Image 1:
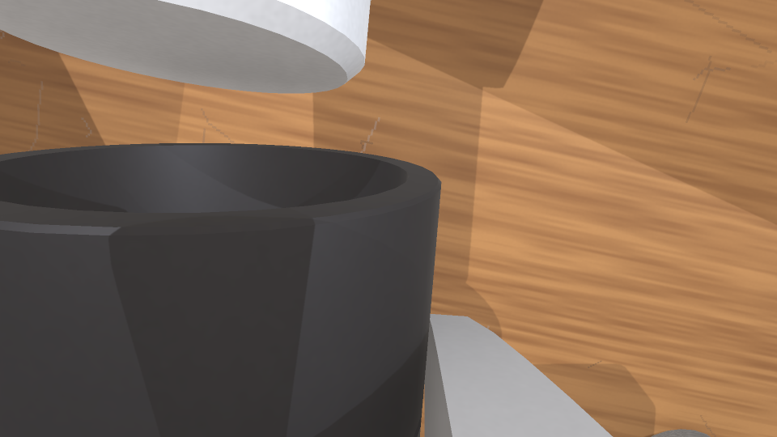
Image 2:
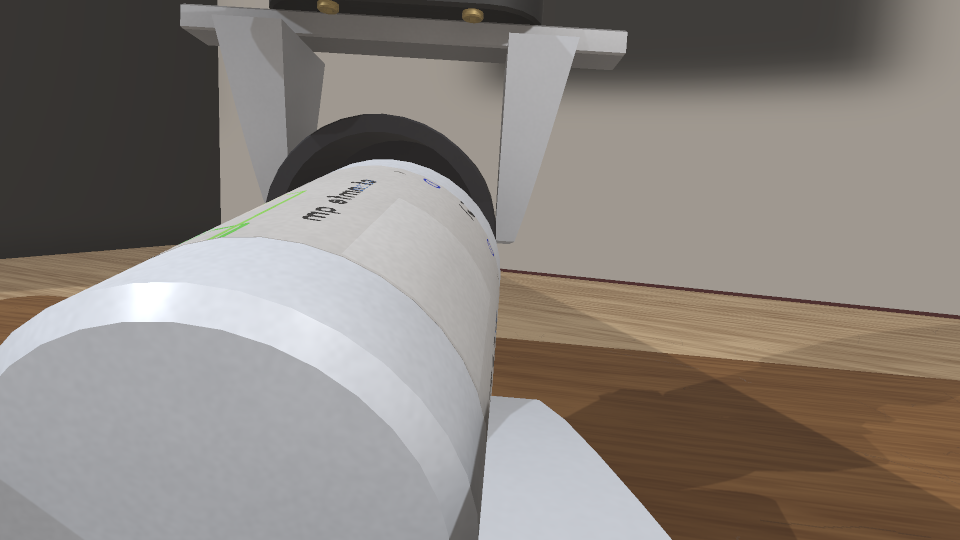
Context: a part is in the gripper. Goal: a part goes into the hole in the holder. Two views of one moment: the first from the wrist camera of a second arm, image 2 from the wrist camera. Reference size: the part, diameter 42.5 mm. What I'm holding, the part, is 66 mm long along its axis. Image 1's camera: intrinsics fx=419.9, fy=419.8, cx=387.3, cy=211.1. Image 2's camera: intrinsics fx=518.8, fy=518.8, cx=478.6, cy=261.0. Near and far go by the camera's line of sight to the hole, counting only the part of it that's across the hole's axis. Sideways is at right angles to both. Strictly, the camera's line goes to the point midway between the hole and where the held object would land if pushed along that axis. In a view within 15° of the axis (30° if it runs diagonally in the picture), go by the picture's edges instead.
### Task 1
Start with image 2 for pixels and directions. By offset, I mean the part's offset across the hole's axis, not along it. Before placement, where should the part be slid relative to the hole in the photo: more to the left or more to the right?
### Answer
It should be slid more to the left.
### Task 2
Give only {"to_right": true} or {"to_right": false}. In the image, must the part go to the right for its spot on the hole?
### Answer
{"to_right": false}
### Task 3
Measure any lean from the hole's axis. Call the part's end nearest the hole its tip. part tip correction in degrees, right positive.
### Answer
-3
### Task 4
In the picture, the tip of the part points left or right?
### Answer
right
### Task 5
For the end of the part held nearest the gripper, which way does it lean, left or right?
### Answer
left
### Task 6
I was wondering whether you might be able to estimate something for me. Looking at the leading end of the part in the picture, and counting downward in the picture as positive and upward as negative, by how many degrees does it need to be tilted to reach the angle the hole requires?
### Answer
+10°
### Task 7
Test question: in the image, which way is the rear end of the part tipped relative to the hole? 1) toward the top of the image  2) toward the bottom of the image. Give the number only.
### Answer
2
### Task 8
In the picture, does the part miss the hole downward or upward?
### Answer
It misses downward in the picture.
